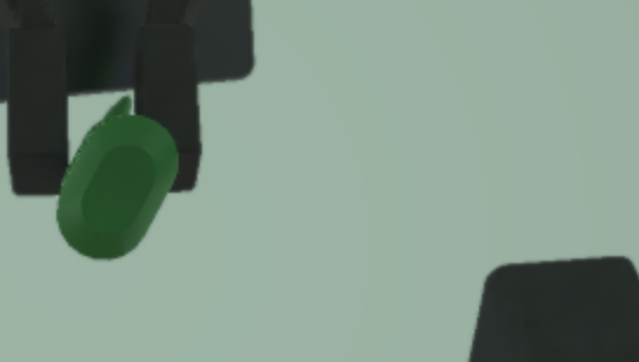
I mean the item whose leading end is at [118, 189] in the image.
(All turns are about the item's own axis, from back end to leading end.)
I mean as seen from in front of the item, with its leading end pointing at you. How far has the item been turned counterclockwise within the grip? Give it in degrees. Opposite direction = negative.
-30
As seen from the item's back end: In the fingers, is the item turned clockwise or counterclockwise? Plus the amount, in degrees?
30° counterclockwise
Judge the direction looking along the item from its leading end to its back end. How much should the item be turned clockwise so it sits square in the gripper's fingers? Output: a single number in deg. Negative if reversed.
-30
